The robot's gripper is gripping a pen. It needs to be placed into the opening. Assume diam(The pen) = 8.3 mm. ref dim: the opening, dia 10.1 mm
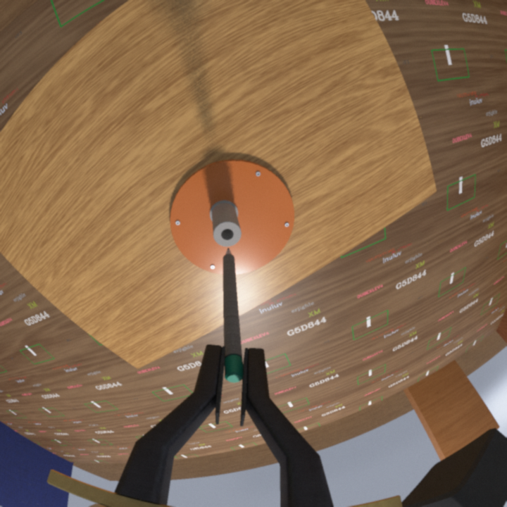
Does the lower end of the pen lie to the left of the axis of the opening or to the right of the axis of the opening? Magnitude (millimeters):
left, 1 mm

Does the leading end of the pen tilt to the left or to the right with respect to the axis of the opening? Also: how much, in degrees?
right, 4°

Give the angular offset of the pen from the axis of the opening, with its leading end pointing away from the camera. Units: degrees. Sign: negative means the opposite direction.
0

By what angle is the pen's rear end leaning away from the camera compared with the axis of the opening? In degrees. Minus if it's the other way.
0

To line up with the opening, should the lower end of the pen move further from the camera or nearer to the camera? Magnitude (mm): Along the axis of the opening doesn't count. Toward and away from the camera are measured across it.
nearer, 1 mm
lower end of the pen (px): (228, 248)
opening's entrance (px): (227, 234)
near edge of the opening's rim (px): (226, 228)
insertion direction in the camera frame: [-0.14, -0.50, 0.85]
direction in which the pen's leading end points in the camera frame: [-0.08, -0.51, 0.86]
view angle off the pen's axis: 30°
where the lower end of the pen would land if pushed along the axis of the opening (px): (226, 235)
